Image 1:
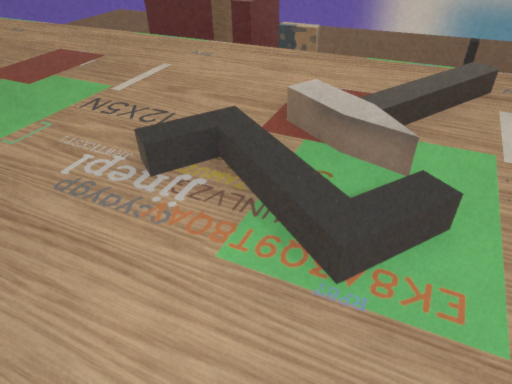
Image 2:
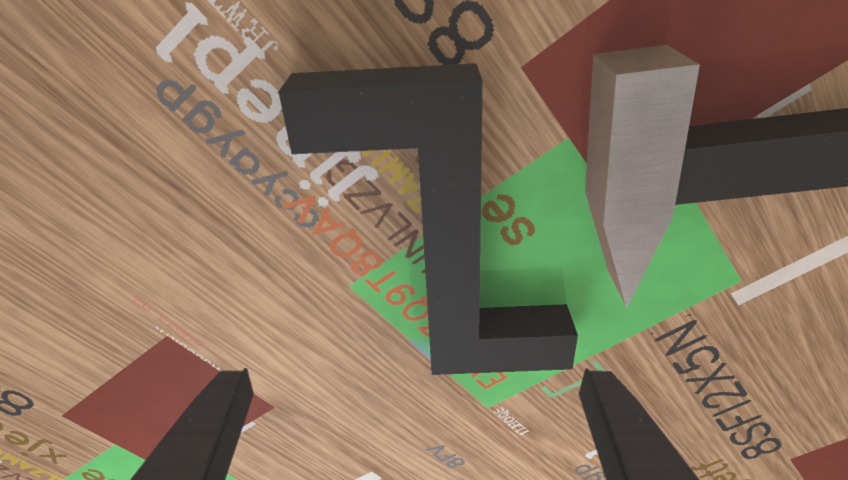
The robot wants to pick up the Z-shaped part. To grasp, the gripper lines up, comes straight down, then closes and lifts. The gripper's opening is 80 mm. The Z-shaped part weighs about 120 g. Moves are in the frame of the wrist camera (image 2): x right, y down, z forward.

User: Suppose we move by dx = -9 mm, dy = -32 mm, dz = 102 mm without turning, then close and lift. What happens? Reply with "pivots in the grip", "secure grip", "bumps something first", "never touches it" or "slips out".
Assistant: secure grip

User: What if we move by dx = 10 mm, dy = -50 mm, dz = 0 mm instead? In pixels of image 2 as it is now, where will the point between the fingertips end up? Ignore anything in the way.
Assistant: [460, 174]

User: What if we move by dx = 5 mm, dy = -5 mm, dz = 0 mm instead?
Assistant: [438, 358]
